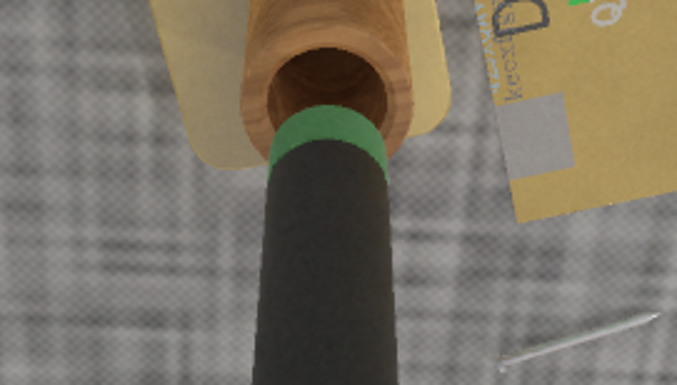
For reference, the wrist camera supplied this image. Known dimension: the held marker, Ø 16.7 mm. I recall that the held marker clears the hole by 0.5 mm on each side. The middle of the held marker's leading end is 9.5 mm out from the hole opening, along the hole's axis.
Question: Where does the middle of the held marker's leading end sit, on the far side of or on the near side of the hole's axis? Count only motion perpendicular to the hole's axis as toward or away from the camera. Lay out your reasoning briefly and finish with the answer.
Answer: Leading end at (327, 155), hole at (327, 107)
Gap along the axis ≈ 9.5 mm
Pushed straight in, it lands at (327, 124)
Its miss has a component of 17.3 px to the far side
Scale that way ≈ 6.17 px/mm
Offset = 17.3 / 6.17 = 2.8 mm
Answer: far side
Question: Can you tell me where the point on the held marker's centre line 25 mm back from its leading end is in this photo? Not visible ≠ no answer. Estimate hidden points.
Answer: (326, 246)
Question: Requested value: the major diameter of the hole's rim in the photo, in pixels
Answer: 121 px
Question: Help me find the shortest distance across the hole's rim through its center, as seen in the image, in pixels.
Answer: 110 px
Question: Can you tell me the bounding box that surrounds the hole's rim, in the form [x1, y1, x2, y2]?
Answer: [266, 51, 387, 161]
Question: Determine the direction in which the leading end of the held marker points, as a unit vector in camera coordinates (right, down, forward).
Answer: [0.01, -0.58, 0.81]
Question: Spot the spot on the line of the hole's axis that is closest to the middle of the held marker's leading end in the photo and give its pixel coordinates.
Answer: (327, 137)
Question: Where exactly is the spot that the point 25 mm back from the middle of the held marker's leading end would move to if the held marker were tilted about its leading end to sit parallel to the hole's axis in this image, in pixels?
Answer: (328, 246)
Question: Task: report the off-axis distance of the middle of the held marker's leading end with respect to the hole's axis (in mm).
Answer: 2.8 mm
